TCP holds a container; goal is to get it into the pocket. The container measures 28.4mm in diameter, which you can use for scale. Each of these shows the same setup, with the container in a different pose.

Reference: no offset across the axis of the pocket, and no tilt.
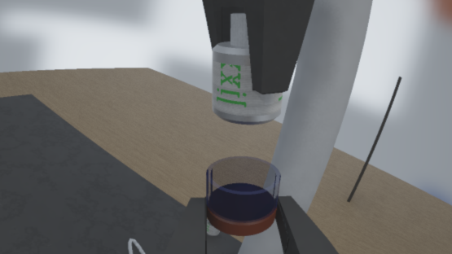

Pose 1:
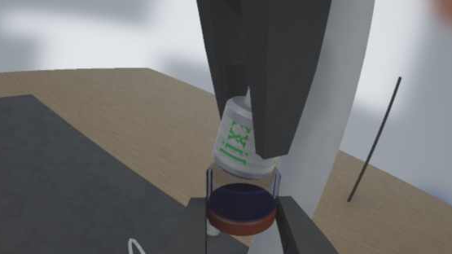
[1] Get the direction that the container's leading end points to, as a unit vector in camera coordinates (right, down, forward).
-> [-0.23, 0.88, 0.41]

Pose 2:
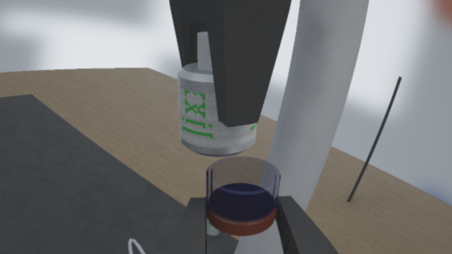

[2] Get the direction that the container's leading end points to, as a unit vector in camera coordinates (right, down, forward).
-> [0.01, 0.91, 0.41]

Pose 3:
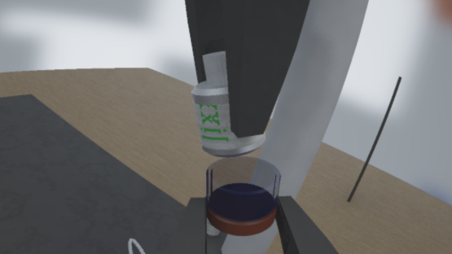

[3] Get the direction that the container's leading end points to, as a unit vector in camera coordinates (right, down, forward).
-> [0.17, 0.92, 0.34]

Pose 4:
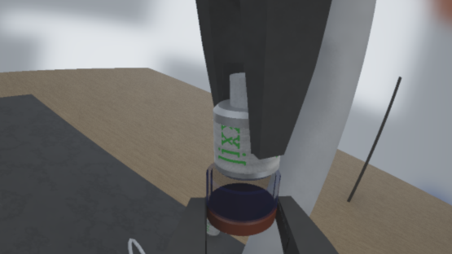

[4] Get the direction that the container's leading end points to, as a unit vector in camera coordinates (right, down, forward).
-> [0.04, 0.94, 0.34]
